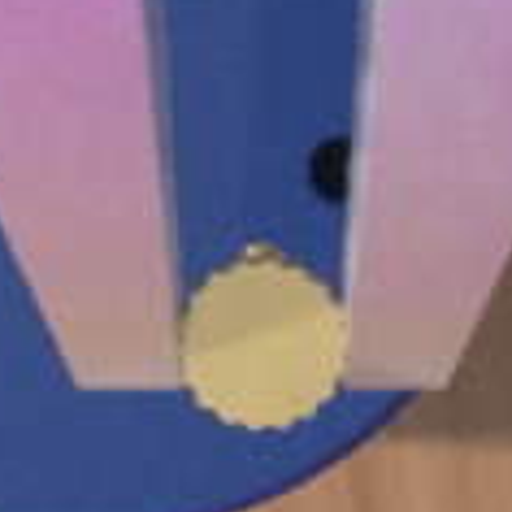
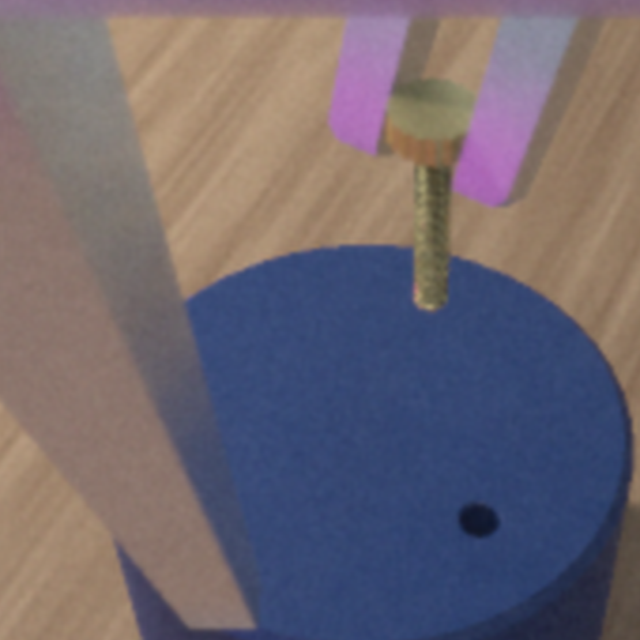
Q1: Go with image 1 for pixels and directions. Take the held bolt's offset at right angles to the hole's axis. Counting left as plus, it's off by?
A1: 6.7 mm
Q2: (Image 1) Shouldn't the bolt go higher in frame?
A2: Yes
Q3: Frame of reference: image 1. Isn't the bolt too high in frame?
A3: No
